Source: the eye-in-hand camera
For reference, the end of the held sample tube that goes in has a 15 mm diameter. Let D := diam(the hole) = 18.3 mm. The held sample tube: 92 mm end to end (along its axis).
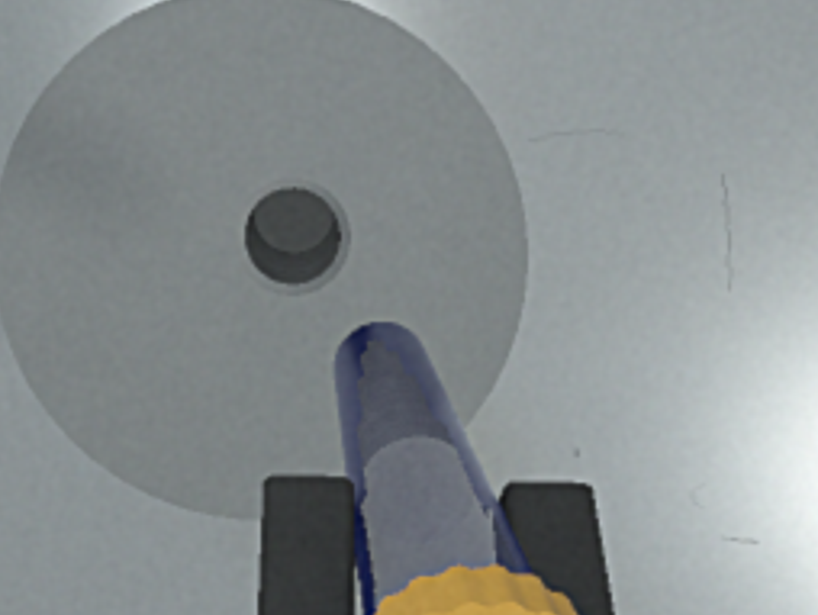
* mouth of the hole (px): (292, 238)
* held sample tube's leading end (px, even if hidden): (380, 366)
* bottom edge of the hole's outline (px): (292, 286)
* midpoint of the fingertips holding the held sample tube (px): (424, 497)
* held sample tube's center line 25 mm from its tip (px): (394, 416)
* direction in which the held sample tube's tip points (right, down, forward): [-0.01, -0.33, 0.94]
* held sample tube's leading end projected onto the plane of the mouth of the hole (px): (365, 314)

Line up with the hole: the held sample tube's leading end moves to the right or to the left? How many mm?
14.0 mm left

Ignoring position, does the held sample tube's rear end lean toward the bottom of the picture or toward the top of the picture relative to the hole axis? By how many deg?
0 degrees

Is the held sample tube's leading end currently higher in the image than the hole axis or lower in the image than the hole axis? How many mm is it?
14.6 mm lower
